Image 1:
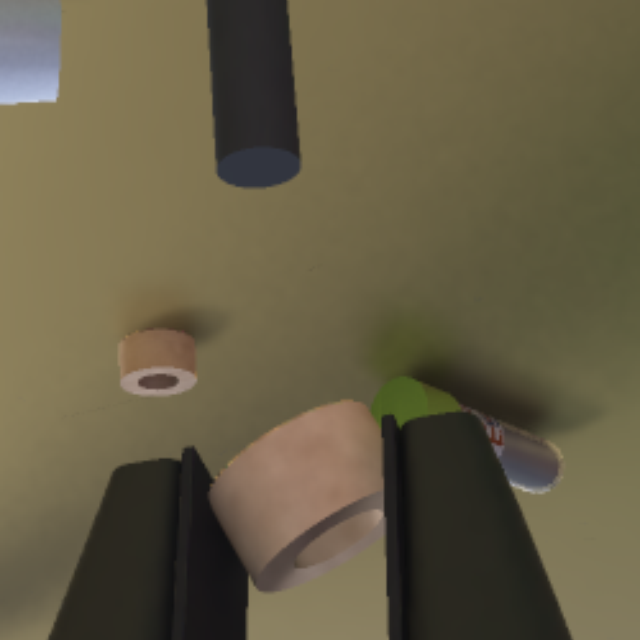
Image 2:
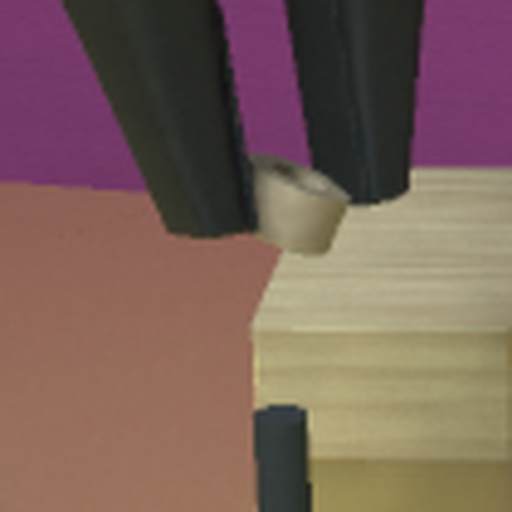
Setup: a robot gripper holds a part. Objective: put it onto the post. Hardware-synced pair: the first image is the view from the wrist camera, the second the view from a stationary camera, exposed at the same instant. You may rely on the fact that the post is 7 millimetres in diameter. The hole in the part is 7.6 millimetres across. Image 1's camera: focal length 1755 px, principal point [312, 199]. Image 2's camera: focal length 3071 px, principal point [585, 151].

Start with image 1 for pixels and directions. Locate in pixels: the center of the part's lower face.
[287, 453]

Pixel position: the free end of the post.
[258, 168]

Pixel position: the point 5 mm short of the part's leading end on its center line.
[320, 508]

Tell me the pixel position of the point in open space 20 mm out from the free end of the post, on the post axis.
[275, 397]

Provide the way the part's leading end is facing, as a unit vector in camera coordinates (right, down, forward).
[-0.50, -0.76, 0.41]

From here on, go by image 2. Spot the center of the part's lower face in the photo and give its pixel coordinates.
[275, 232]

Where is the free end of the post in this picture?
[279, 414]

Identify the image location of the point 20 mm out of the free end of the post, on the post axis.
[272, 266]

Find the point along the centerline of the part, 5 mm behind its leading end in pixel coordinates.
[290, 196]

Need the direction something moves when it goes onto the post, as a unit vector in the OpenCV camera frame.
[0.02, 0.95, 0.32]

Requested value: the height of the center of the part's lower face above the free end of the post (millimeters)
24.5 mm

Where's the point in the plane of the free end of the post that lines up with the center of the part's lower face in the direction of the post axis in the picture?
[284, 414]

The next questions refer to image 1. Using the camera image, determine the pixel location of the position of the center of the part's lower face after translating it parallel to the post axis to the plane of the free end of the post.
[266, 168]

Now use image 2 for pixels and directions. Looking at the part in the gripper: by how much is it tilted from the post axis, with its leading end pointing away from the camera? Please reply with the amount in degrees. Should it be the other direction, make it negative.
-5

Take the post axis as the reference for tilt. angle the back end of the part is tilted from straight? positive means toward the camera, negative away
-5°

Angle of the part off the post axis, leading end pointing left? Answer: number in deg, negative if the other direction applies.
+25

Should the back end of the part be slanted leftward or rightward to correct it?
It should be slanted leftward.

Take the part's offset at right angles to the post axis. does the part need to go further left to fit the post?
yes
